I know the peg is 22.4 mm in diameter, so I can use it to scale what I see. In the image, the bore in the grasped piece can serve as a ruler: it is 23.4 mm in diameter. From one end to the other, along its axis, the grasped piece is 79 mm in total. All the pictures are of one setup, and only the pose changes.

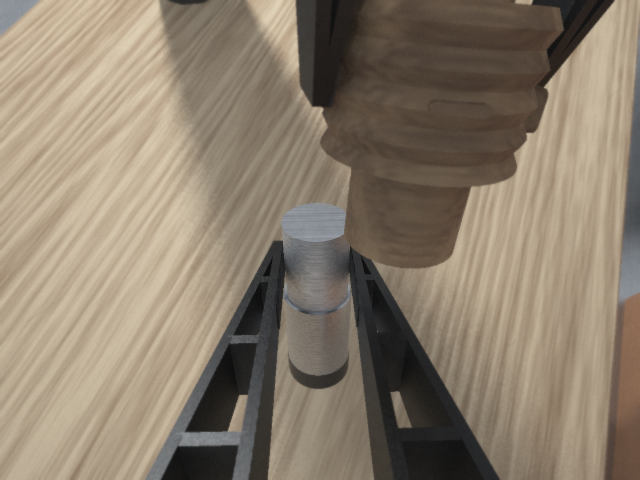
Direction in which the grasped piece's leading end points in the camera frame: [-0.07, 0.86, 0.51]

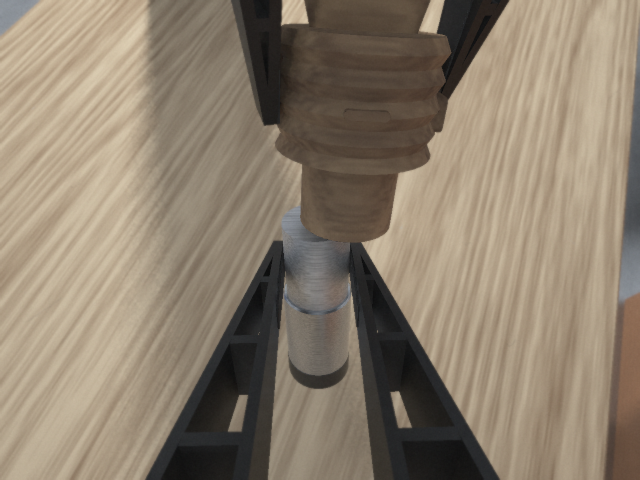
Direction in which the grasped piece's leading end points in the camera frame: [-0.06, 0.86, 0.51]

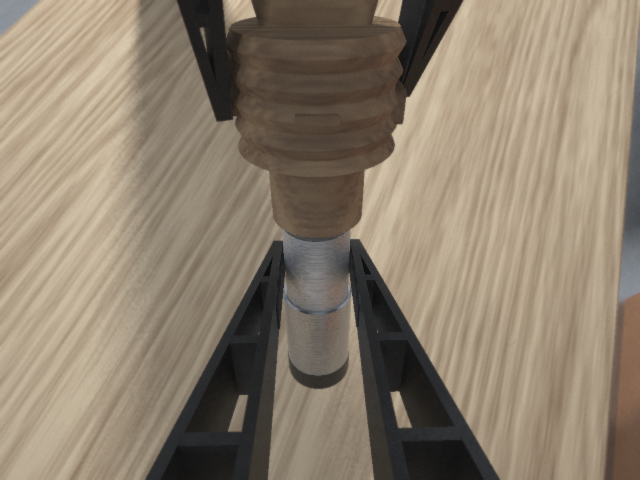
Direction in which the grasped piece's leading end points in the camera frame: [0.01, 0.81, 0.59]

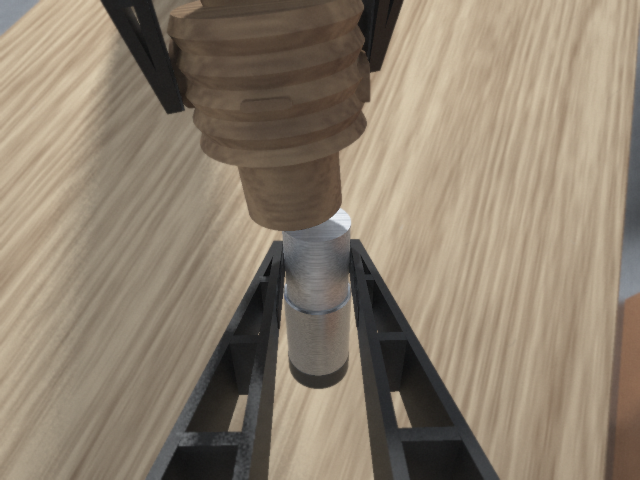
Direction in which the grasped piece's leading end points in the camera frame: [0.09, 0.78, 0.61]

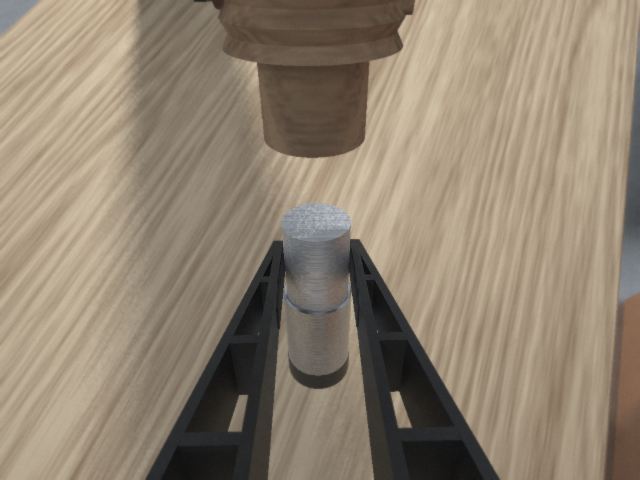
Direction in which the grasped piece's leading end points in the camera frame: [0.01, 0.81, 0.59]

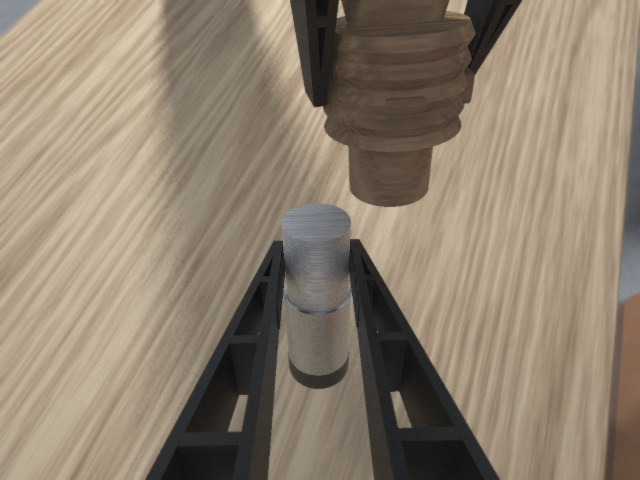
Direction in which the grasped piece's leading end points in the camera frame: [0.06, 0.79, 0.61]

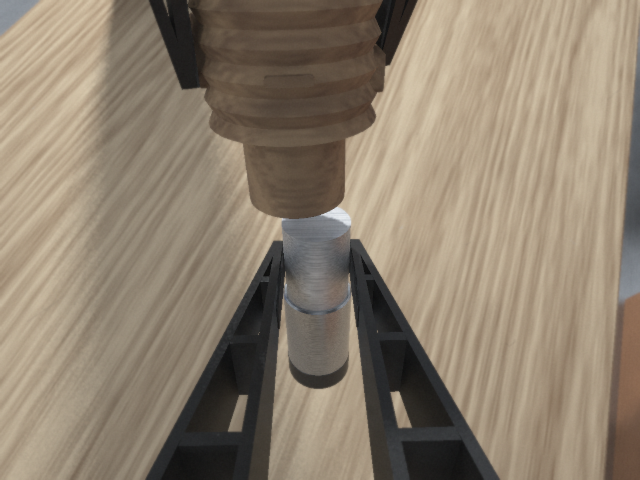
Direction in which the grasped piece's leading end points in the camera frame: [0.02, 0.82, 0.57]

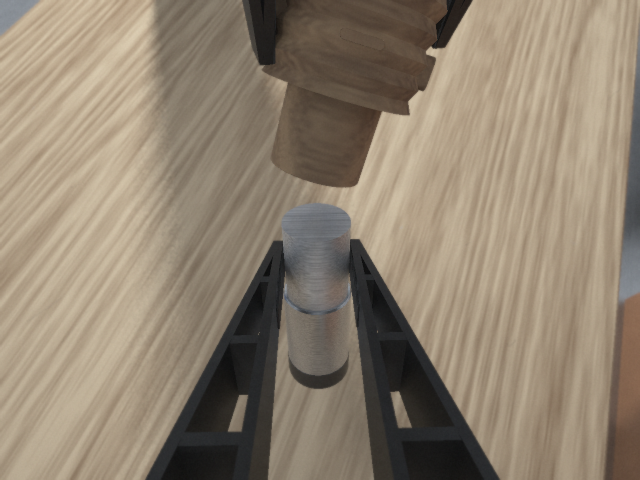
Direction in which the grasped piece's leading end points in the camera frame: [-0.27, 0.87, 0.41]
